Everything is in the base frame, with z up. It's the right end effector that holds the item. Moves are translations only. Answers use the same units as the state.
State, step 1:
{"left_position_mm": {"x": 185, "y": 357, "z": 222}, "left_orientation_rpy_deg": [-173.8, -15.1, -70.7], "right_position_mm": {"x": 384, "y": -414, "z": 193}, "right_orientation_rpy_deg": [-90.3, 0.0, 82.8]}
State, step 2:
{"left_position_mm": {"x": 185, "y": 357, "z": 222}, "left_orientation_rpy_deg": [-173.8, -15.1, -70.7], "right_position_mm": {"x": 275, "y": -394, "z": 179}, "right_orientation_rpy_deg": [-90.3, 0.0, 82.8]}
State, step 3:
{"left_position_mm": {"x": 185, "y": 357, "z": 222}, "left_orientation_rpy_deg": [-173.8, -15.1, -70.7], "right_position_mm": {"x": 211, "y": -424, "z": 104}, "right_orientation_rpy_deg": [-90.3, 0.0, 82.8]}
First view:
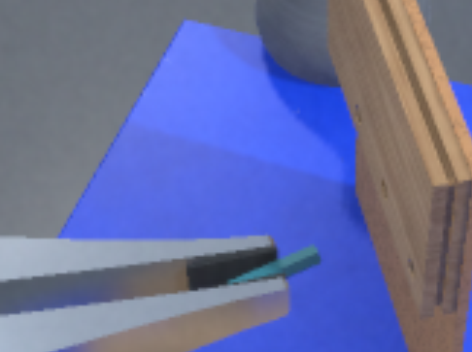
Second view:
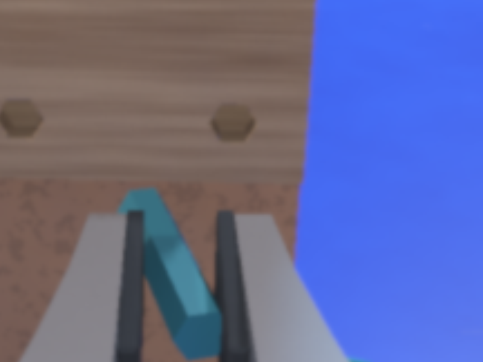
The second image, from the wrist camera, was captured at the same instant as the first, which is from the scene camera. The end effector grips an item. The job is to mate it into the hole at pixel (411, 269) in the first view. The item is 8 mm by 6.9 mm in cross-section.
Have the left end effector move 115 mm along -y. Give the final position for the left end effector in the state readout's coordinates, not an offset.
{"x": 185, "y": 242, "z": 222}
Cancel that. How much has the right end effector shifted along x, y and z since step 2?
{"x": -64, "y": -30, "z": -75}
